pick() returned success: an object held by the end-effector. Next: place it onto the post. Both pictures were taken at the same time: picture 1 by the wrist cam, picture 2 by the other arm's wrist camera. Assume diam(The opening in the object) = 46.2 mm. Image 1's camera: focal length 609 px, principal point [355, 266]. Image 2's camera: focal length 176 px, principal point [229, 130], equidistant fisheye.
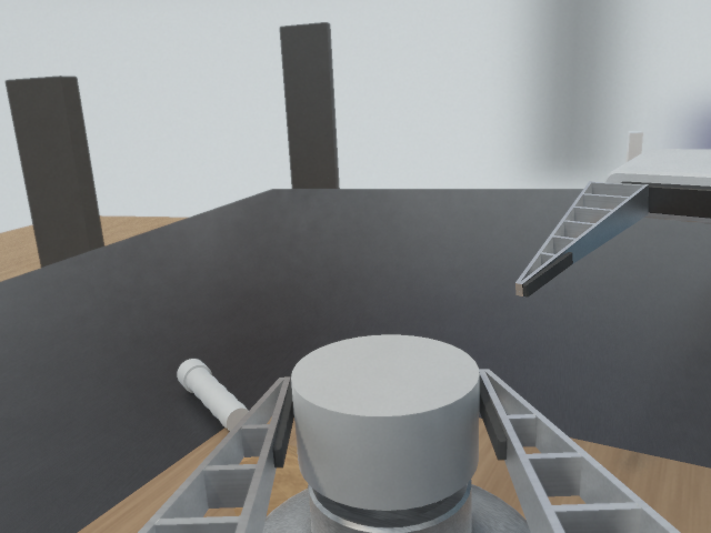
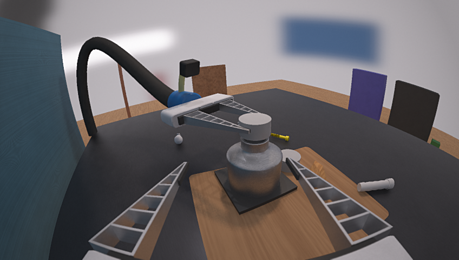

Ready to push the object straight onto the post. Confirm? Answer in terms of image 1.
Yes. It's lined up and straight, so push it straight on.
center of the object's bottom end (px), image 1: [387, 453]
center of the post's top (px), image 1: [389, 474]
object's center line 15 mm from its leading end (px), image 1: [385, 403]
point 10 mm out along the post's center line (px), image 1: [387, 443]
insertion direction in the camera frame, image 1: [0.05, 0.96, 0.27]
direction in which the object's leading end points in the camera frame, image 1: [0.05, 0.96, 0.26]
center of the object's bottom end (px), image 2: [254, 133]
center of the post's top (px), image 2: [254, 137]
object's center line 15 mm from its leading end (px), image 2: [255, 124]
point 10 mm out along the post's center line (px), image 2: [254, 131]
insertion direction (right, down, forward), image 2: [0.06, 0.91, 0.42]
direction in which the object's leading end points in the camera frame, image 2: [0.06, 0.91, 0.42]
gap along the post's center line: 6.9 mm
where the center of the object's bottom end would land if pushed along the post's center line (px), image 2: [254, 137]
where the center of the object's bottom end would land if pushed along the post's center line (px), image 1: [388, 475]
